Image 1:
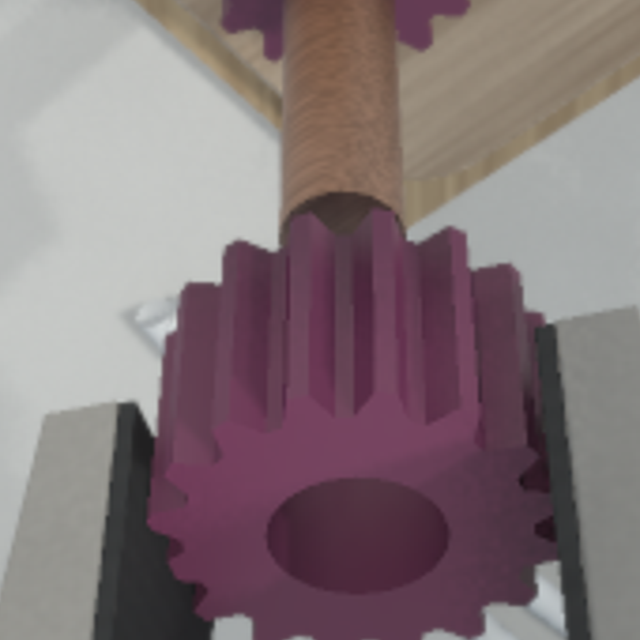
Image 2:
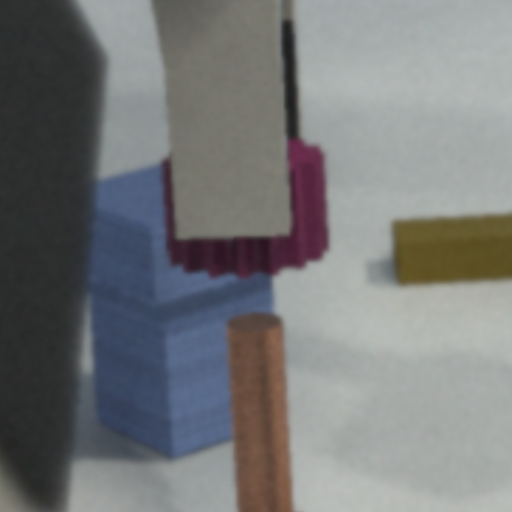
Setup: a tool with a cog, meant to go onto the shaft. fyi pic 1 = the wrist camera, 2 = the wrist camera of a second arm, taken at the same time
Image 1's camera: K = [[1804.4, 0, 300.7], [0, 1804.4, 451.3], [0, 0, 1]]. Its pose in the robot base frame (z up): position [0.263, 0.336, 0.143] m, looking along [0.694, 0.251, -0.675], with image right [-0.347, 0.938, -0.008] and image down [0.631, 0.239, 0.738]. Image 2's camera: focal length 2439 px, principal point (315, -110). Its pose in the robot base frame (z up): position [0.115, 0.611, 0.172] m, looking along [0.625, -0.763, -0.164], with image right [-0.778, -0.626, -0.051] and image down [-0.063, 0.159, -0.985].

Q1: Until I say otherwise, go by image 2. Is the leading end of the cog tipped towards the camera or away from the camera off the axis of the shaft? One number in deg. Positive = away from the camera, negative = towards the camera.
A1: 0
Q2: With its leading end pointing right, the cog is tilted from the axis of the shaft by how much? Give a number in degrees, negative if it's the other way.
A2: 0
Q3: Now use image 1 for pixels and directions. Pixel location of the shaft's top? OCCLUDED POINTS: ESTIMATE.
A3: (342, 240)
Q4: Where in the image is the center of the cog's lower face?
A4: (356, 356)
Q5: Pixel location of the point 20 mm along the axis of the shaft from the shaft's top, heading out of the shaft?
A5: (345, 477)
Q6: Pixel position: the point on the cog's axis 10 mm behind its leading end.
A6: (357, 483)
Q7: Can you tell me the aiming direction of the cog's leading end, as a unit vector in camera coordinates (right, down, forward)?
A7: [0.01, -0.74, 0.67]
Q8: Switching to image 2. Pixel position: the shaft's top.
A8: (254, 322)
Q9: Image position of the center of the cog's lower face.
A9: (248, 252)
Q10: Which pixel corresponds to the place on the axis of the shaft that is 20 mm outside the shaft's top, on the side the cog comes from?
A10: (246, 184)
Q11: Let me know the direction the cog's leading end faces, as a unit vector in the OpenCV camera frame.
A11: [0.05, 0.99, 0.16]
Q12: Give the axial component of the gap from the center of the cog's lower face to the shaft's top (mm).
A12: 10.4 mm
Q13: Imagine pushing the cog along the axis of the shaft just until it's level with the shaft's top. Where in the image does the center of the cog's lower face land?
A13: (252, 323)
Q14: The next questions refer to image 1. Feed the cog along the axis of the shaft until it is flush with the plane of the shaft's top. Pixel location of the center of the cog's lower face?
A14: (353, 241)
